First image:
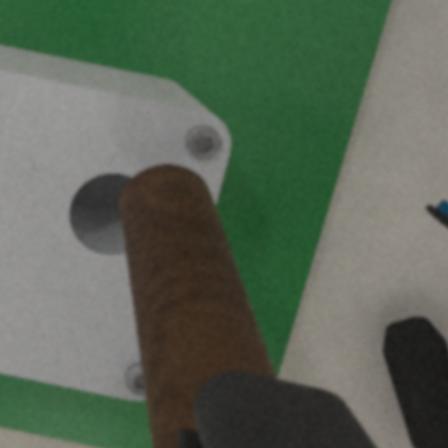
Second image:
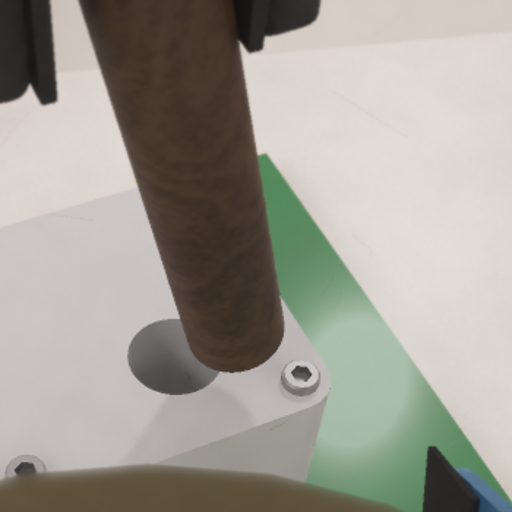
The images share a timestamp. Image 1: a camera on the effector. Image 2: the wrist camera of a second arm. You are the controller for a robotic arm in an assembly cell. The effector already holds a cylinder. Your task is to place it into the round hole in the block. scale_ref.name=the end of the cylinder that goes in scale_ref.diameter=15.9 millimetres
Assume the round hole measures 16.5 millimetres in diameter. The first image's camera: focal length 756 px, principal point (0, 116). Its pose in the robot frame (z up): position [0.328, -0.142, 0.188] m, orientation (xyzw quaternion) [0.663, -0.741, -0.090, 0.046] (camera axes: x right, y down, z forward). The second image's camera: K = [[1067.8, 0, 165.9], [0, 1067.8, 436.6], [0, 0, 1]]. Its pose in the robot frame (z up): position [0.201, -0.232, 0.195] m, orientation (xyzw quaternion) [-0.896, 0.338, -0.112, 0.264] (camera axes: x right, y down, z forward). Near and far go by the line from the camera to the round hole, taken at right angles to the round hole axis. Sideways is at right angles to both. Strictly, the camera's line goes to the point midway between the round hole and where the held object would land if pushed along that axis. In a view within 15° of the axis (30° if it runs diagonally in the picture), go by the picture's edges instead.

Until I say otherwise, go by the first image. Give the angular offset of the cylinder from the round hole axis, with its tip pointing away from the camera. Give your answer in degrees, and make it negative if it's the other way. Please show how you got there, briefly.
Tip at (165, 204)
30 mm back along its center line: (193, 317)
If it were straight, that would be at (201, 272)
The difference has a component of 43.0 px away from the camera
At about 6.83 px/mm, that's 43.0 / 6.83 = 6.3 mm
Its tail end leans asin(6.3 / 30) = 12° that way, so its tip points toward the camera
=> -12
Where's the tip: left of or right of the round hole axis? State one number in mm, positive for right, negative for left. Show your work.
Tip at (165, 204), round hole at (112, 214)
Gap along the axis ≈ 11.2 mm
Pushed straight in, it lands at (155, 185)
Its miss has a component of 51.0 px right
Scale that way ≈ 5.3 px/mm
Offset = 51.0 / 5.3 = 9.6 mm
=> 9.6
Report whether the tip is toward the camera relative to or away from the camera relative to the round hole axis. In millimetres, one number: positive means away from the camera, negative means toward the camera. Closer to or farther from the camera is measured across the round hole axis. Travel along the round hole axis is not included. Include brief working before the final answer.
The first image: tip at (165, 204), round hole at (112, 214)
The second image: tip at (235, 329), round hole at (175, 355)
Let g be the gap along the axis, d the offset away from the first image's camera, and s the offset to the right in the first image
s ≈ 9.6 mm
In the first image it looks 0.6 mm out along the axis: 0.33 g + 0.94 d - 0.09 s = 0.6
In the second image it looks 4.7 mm out along the axis: 0.61 g - 0.69 d - 0.39 s = 4.7
Solving: g = 11.2 mm, d = -2.4 mm
=> -2.4
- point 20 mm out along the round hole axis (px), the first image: (123, 253)
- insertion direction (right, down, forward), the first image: [0.05, -0.19, 0.98]
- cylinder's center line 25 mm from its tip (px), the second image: (213, 236)
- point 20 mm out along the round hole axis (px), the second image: (179, 277)
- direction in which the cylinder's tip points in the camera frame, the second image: [0.18, 0.44, 0.88]
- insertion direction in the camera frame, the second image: [-0.02, 0.55, 0.84]
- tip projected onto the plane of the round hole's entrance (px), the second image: (230, 371)
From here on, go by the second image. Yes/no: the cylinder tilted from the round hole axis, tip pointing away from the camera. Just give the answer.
yes
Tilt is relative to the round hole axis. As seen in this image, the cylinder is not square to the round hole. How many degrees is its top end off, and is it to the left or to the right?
11 degrees, to the left
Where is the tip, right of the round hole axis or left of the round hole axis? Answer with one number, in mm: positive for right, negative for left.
9.6
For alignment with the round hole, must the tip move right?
no
